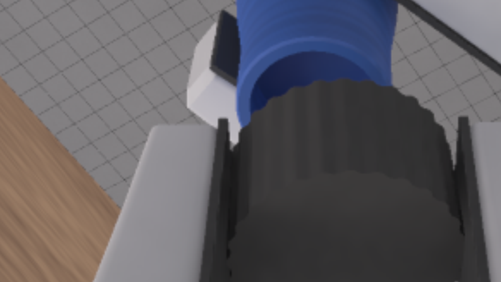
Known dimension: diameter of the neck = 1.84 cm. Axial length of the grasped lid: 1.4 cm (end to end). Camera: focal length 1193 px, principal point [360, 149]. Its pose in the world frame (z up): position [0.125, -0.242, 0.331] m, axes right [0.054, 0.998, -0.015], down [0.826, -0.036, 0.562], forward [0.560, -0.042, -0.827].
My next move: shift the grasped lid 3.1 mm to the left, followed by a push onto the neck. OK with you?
No. Swing the grasped lid's rear end 2.4 degrees to the left and 5.4 degrees toward the viewer, pivoting on its leading end. Then make that move, and push it straight on.
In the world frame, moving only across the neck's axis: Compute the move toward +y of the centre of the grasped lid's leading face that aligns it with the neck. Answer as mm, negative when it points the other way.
-3.1
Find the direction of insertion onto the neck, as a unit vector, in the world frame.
[-0.02, -0.03, -1.00]
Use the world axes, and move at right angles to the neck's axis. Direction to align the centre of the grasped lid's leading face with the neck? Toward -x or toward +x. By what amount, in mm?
0.1 mm -x
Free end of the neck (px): [314, 107]
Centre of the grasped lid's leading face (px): [341, 166]
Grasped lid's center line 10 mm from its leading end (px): [345, 231]
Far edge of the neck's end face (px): [314, 171]
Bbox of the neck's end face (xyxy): [235, 38, 393, 171]
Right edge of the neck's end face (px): [393, 108]
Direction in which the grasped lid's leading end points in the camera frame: [-0.05, -0.65, 0.76]
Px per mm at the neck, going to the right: 8.6
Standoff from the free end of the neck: 11.8 mm
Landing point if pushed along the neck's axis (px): [341, 106]
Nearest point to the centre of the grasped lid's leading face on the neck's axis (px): [312, 166]
